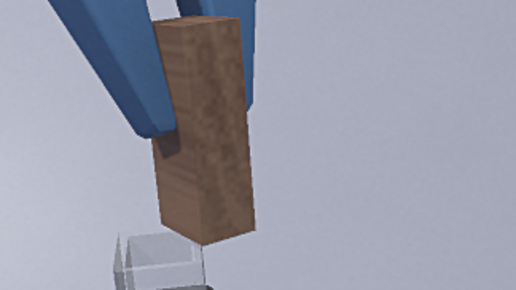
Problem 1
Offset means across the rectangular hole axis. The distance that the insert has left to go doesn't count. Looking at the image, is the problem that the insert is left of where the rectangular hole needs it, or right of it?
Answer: It's right of it.
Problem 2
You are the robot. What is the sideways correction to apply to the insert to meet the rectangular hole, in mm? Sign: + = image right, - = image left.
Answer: -8 mm
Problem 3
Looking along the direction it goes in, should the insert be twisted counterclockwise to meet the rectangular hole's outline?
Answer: No.
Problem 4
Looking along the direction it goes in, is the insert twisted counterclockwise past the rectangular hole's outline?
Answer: Yes.
